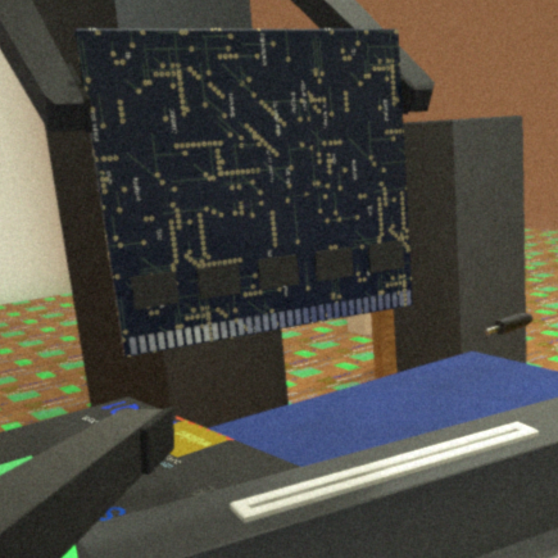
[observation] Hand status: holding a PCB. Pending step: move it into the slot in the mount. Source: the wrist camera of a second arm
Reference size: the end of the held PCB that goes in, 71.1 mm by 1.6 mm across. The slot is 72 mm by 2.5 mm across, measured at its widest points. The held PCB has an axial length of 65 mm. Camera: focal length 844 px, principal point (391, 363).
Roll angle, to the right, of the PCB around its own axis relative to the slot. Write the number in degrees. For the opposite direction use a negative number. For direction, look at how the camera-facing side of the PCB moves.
-1
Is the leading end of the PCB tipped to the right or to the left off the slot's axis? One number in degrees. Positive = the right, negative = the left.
0
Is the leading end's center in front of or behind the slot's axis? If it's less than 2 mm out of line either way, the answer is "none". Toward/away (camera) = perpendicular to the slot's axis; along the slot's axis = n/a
Behind
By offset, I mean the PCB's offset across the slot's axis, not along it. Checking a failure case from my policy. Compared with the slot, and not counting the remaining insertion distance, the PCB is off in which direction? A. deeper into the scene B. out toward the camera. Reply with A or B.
A
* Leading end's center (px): (280, 328)
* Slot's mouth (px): (396, 463)
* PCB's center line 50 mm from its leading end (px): (258, 102)
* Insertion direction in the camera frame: [0.06, 0.96, 0.27]
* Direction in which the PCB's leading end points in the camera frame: [0.06, 0.96, 0.27]
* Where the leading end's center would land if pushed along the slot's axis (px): (292, 454)
